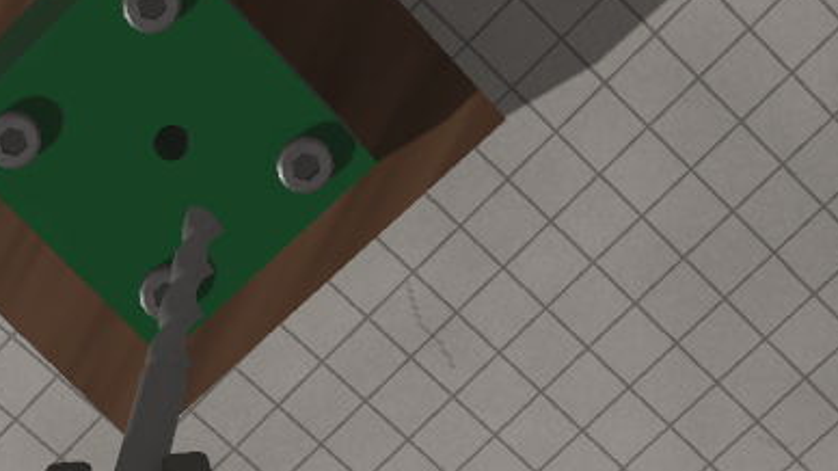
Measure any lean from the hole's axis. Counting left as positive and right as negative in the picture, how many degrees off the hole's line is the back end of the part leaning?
12°
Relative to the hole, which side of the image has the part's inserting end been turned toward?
Right
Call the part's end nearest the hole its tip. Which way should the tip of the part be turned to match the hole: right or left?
Left
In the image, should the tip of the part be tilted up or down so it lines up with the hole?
down
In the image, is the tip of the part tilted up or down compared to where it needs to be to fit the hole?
up
